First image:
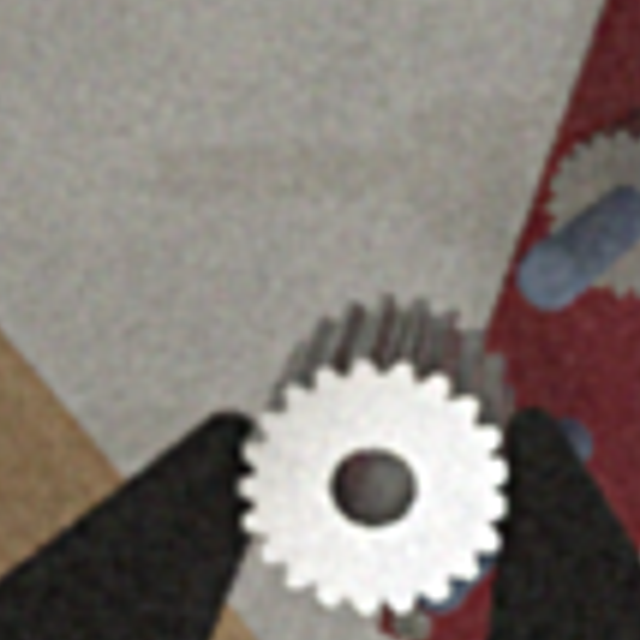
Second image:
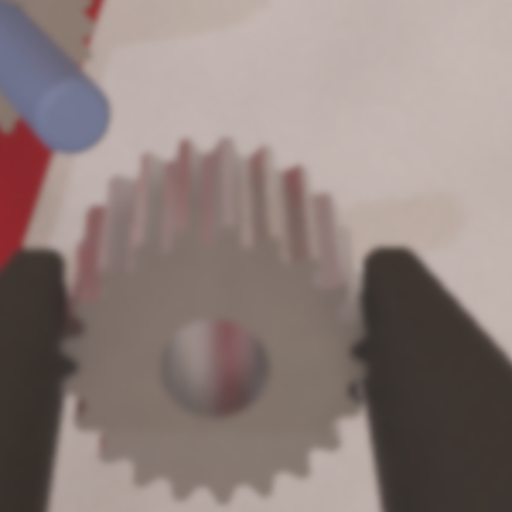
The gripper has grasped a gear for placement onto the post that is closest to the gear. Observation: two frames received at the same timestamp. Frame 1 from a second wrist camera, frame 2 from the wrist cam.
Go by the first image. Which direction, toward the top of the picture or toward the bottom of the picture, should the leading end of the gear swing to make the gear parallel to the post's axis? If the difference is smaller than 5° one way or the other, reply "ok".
ok

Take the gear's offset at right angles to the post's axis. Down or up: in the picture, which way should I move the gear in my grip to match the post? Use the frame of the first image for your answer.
up

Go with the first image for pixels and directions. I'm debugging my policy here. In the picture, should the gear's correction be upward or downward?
Upward

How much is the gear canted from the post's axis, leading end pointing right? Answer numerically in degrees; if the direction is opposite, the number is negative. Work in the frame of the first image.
-20

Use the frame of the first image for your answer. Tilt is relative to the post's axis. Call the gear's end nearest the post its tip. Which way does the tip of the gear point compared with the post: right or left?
Left
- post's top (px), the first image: [545, 279]
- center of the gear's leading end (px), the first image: [395, 406]
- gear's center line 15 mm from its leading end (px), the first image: [379, 468]
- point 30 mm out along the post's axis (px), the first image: [440, 361]
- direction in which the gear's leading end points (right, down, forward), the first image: [-0.04, -0.20, 0.98]
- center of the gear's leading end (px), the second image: [214, 267]
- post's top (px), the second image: [76, 119]
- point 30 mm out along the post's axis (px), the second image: [174, 224]
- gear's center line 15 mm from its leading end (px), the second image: [214, 344]
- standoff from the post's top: 41.6 mm
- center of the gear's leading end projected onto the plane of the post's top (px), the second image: [71, 114]
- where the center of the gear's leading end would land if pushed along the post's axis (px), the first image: [548, 284]

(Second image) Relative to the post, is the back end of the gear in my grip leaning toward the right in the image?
No

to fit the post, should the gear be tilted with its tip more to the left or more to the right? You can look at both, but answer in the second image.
left
